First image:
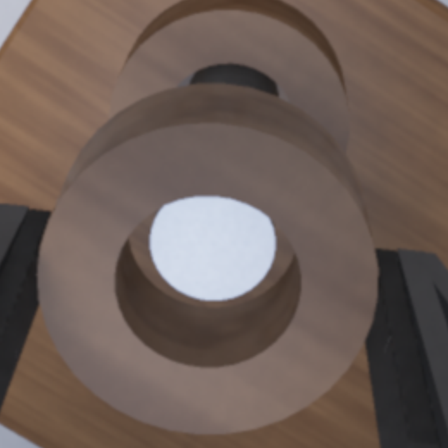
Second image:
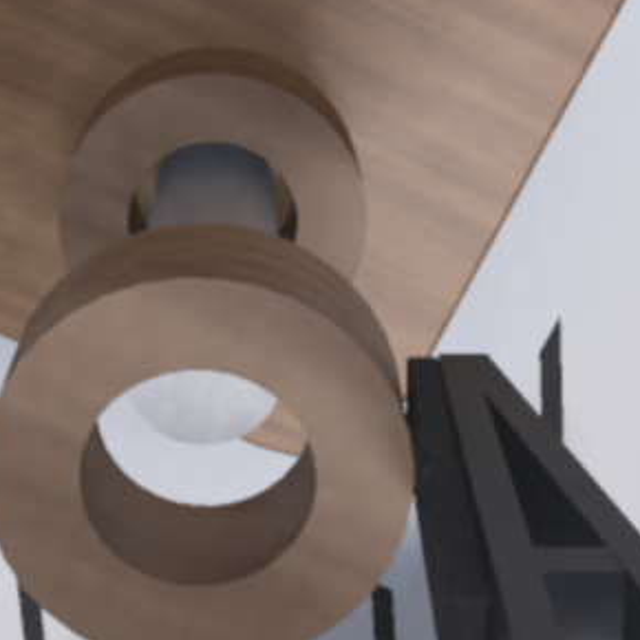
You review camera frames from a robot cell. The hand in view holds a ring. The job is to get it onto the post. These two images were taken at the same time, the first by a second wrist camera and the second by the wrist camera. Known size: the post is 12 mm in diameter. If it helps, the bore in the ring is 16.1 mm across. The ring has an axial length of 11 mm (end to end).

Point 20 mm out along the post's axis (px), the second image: (194,512)
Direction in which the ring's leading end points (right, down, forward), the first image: [0.00, -0.24, 0.97]
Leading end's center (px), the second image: (204,407)

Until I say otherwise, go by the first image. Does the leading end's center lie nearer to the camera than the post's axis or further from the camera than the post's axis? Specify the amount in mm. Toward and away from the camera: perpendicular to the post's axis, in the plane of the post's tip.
Nearer, 2.1 mm
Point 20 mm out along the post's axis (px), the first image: (197,352)
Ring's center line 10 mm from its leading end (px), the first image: (208,279)
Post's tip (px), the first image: (212,243)

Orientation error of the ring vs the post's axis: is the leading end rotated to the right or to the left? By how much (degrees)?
Left, 1°
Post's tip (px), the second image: (203,372)
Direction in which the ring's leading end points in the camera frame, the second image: [0.00, -0.24, 0.97]
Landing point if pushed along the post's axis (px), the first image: (214,223)
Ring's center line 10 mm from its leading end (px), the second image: (198,474)
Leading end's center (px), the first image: (213,229)
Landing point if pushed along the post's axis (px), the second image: (205,398)

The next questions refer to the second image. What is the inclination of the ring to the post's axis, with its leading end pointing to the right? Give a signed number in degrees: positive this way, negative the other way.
+1
